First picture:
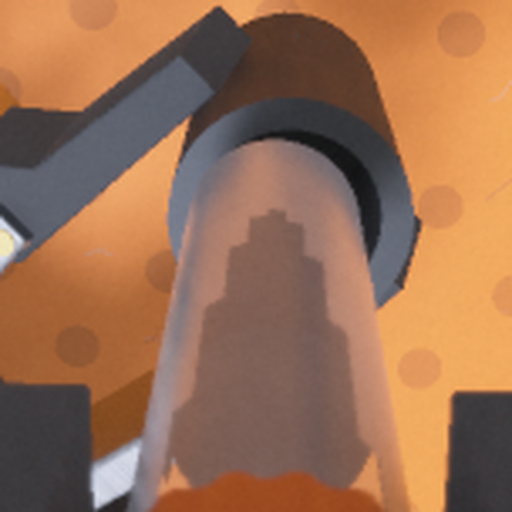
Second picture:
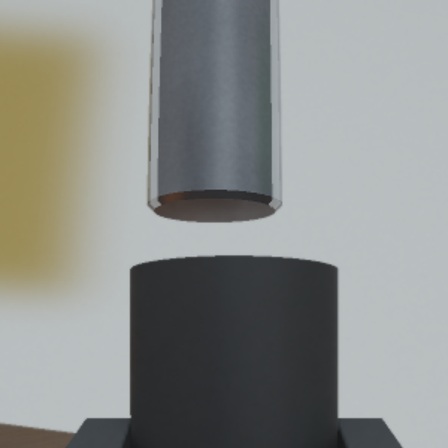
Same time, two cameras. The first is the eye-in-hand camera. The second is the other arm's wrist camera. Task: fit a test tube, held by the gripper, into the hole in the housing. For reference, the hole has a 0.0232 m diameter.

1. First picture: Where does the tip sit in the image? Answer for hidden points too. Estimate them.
(273, 221)
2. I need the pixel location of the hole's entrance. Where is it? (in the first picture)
(290, 218)
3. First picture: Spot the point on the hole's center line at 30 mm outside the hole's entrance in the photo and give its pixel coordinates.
(292, 288)
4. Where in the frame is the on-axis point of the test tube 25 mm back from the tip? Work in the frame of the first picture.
(272, 281)
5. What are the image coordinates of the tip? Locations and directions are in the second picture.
(214, 211)
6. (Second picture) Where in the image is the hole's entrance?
(234, 270)
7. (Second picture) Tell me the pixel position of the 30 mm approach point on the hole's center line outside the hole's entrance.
(234, 84)
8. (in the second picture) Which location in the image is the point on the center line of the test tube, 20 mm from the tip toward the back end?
(215, 89)
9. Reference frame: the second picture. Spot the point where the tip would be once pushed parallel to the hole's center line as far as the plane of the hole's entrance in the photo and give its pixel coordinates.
(214, 269)
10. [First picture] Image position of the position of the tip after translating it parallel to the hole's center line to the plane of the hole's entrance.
(274, 202)
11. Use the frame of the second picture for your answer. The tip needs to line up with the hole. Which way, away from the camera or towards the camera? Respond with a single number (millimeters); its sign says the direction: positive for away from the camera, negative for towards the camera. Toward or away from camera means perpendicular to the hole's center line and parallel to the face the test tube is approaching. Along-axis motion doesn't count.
0
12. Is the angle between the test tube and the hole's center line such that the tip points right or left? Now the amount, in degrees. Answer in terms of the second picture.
0.0 degrees
